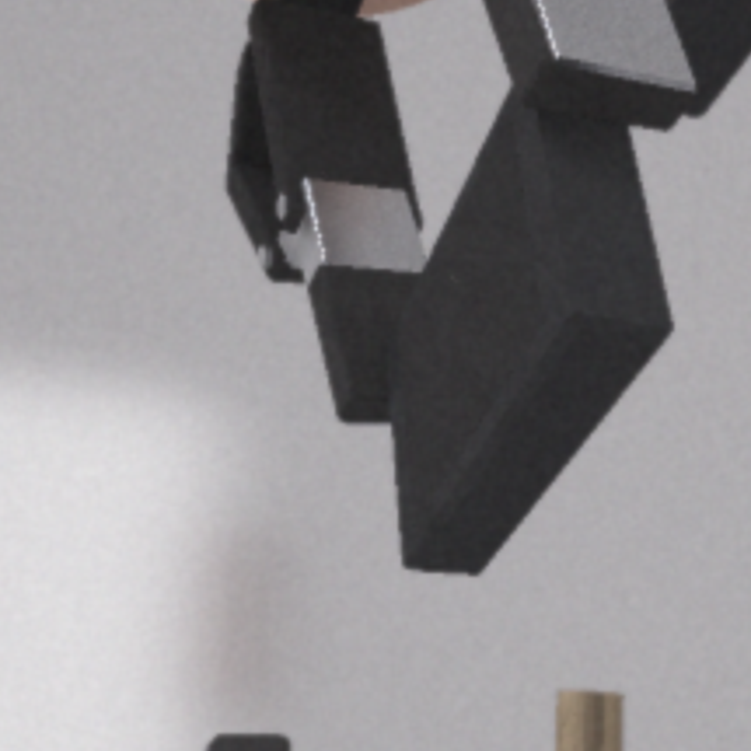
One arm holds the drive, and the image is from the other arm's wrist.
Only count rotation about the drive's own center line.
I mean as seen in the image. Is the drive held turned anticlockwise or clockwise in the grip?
anticlockwise
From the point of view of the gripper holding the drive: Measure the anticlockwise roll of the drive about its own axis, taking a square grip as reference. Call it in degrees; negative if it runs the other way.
-3
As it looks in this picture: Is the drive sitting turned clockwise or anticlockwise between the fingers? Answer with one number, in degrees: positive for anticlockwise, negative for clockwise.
3
